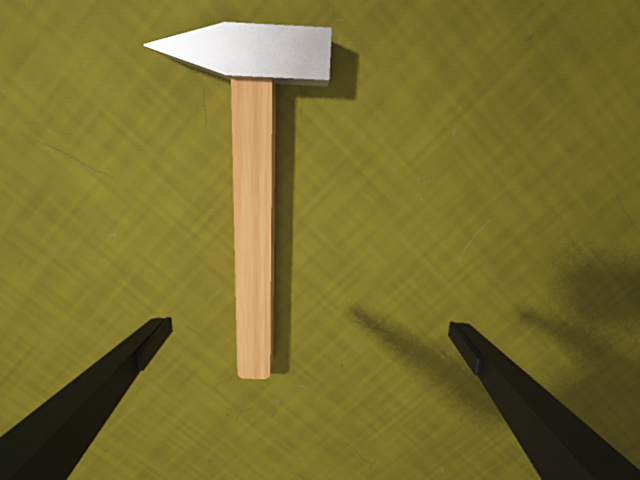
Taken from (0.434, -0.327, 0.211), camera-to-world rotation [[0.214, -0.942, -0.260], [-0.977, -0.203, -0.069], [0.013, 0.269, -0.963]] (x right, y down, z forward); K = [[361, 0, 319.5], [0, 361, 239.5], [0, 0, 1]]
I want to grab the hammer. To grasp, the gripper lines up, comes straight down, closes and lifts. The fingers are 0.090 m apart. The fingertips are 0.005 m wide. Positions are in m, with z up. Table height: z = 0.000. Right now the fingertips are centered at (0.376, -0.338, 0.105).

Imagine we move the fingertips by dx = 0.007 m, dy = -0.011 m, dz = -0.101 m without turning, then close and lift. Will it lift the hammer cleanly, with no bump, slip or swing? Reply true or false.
false

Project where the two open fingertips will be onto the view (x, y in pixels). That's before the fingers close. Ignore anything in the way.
(258, 232) and (409, 235)
